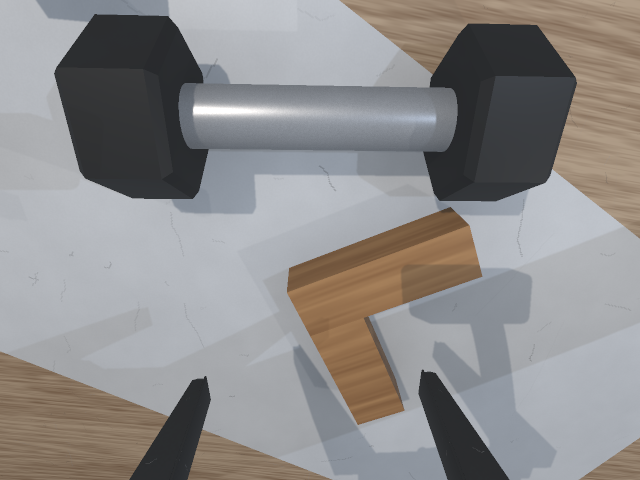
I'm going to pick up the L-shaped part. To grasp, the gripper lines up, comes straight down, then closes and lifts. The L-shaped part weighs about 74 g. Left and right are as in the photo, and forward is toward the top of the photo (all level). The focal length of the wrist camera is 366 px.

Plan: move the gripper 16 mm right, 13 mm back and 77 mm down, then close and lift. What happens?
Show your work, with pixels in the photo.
Open fingertips: (274, 296) and (408, 292)
Their height above the table: 4 mm
Way in: clear.
The fingers overlap it by 21 mm from their tips.
Width at the pads: 48 mm
Once gripped, the pads press on it about 20° from head-on.
Weight: about 74 g
Center of mass: (369, 313), 15 mm horizontally from the middle of where it's gripped
The pads can hold that.
Answer: It's held firmly, and lifts cleanly.
